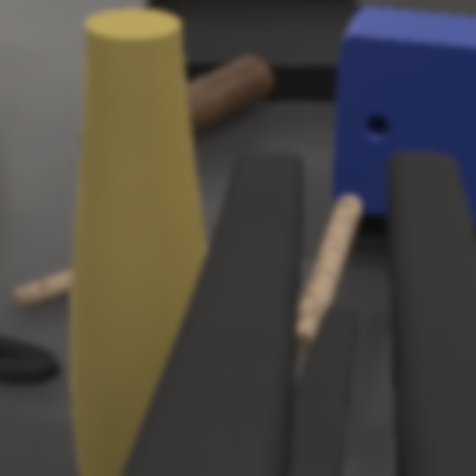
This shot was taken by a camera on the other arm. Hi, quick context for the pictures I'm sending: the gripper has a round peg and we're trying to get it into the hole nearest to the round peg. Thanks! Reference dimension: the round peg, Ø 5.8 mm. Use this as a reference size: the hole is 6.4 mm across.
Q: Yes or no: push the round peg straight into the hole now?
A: Yes. It's lined up and straight, so push it straight in.
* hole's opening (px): (377, 127)
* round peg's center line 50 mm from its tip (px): (312, 312)
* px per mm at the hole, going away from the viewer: 3.3
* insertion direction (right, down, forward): [0.15, -0.45, 0.88]
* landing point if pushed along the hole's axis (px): (376, 127)
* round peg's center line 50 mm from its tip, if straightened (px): (312, 312)
